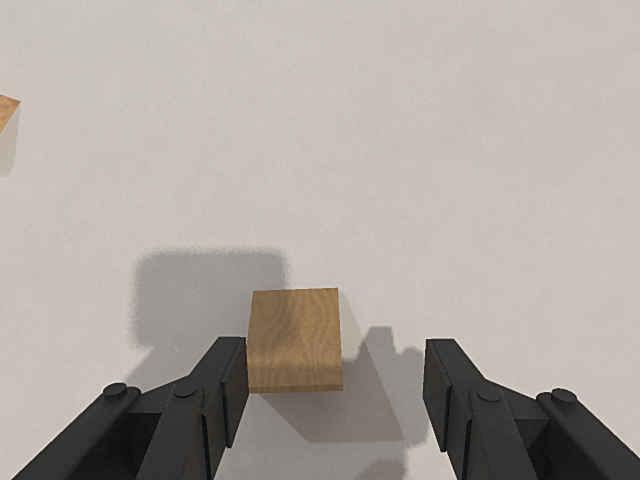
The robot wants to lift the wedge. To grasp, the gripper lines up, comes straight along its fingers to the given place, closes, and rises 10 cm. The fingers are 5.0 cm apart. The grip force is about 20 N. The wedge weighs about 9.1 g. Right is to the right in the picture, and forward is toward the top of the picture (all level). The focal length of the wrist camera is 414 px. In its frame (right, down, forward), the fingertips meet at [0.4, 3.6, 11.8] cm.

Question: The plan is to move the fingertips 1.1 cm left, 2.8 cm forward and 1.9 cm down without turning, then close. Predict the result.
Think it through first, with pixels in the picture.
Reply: Open fingertips: [232, 279] and [376, 280]
Their height above the table: 2.2 cm
Way in: clear.
Between the pads: nothing. They close 1.1 cm to the side of it.
Answer: The fingers miss it, and close on air.

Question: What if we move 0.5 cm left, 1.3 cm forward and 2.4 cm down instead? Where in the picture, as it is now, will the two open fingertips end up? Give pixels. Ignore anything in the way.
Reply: [248, 324] and [391, 325]

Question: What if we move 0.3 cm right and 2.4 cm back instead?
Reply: [256, 458] and [443, 462]
